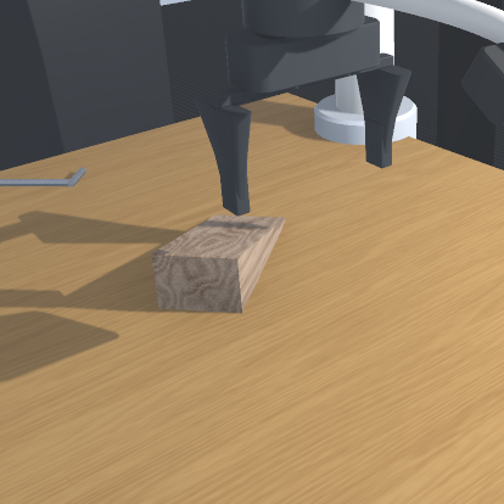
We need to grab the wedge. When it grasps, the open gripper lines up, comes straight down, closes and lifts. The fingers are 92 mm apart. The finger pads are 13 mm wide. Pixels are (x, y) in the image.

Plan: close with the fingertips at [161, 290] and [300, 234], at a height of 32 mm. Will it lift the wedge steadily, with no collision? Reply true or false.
false
